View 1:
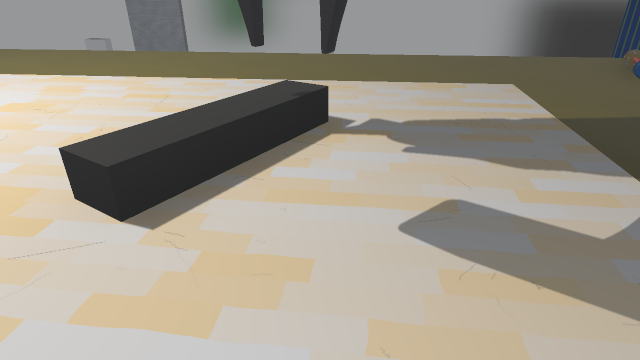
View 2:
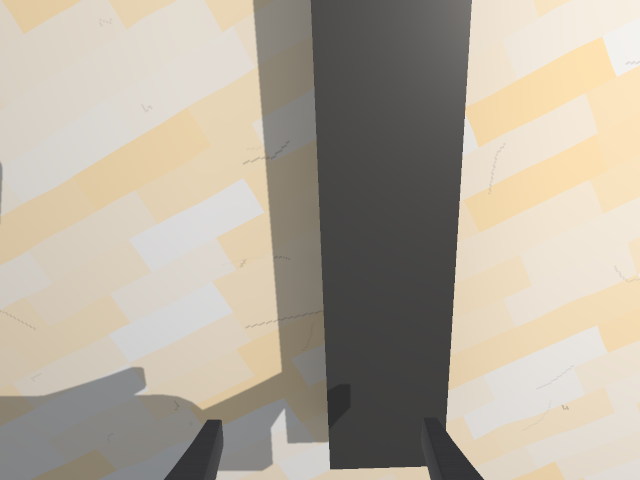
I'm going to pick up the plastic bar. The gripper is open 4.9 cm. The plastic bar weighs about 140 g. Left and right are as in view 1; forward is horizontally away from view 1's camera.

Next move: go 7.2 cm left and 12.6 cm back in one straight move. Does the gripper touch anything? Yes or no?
No
